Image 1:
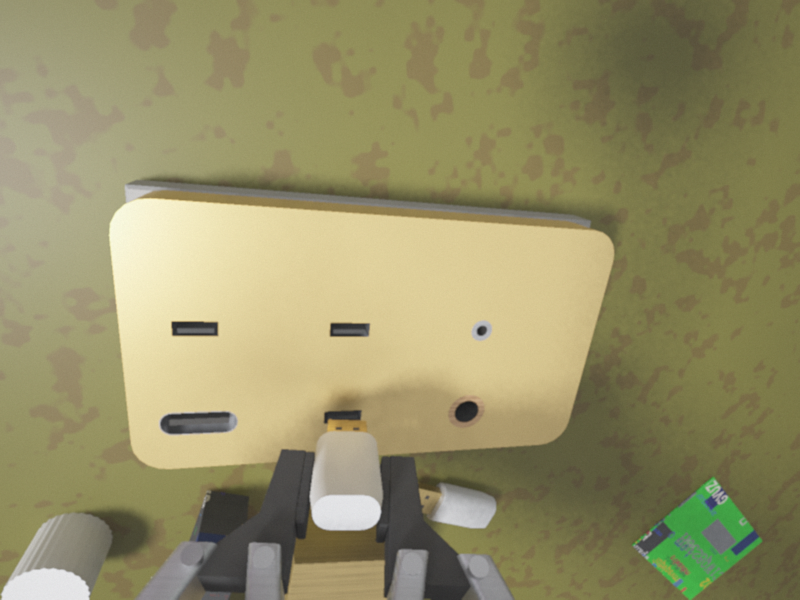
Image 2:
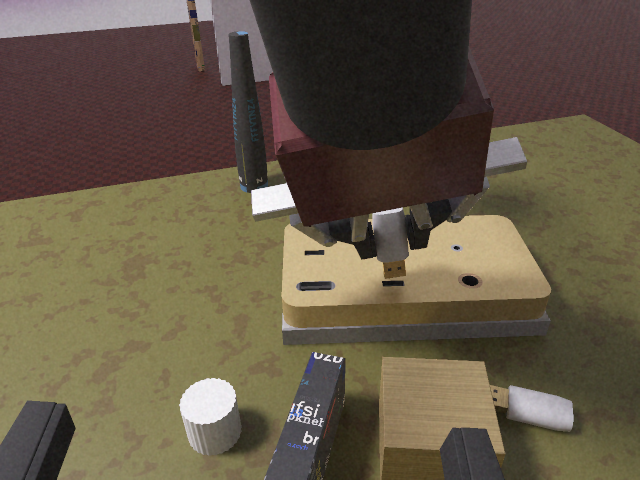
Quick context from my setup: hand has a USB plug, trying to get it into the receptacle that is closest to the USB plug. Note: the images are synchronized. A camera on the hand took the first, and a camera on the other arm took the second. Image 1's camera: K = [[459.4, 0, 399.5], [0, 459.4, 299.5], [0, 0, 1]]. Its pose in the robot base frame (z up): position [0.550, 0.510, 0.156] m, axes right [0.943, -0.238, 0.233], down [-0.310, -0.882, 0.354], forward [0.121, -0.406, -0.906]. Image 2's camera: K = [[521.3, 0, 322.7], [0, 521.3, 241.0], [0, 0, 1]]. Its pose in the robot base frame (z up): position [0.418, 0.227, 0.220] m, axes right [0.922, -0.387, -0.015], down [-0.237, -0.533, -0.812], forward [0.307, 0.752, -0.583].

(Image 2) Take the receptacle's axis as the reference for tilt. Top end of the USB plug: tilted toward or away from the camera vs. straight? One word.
away
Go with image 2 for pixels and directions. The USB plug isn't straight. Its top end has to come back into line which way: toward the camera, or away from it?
toward
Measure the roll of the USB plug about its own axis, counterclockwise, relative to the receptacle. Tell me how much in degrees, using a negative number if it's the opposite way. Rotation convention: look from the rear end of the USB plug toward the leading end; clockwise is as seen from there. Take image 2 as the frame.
0
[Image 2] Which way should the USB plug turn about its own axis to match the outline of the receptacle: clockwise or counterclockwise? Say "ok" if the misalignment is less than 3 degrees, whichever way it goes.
ok
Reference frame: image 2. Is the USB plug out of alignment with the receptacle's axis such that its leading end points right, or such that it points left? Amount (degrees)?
9 degrees right
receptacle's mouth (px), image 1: (342, 416)
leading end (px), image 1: (347, 426)
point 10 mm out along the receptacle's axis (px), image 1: (346, 435)
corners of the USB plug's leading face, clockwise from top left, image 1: (328, 419), (366, 420), (365, 433), (327, 432)
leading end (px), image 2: (394, 275)
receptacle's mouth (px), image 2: (393, 283)
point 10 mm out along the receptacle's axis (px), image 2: (394, 269)
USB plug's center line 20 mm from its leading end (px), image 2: (391, 244)
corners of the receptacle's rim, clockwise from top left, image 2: (381, 281), (403, 280), (404, 285), (382, 286)
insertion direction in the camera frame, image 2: [0.01, 0.81, 0.58]
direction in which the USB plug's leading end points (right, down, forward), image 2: [0.16, 0.87, 0.47]
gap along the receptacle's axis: 6 mm
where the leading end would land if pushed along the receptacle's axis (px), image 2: (394, 283)
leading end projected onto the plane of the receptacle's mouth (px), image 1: (344, 416)
